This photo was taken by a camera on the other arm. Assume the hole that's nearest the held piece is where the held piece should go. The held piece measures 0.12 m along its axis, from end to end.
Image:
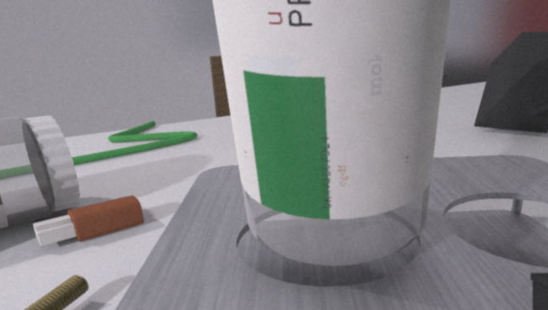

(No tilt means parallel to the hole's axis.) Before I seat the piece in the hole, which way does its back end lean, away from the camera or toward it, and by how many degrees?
Toward the camera, by 9 degrees.
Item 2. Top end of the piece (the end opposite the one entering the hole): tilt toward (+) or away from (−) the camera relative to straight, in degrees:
9°
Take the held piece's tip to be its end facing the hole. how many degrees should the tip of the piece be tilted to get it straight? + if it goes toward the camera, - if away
+9°
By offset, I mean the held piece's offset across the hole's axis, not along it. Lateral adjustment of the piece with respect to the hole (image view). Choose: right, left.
Left
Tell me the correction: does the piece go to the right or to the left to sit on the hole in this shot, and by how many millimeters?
To the left, 3 millimeters
